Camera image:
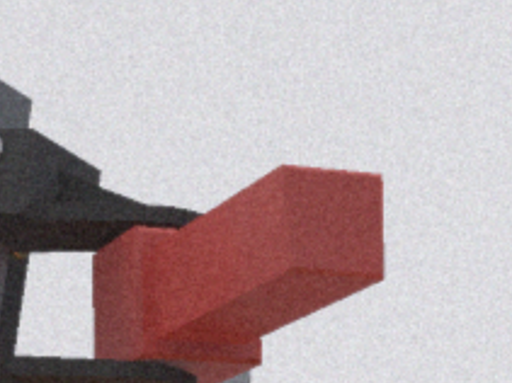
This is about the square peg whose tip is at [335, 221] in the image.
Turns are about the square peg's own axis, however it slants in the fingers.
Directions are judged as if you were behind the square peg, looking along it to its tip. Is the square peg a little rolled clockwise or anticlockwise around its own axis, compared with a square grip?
Clockwise
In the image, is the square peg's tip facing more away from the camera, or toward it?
Toward
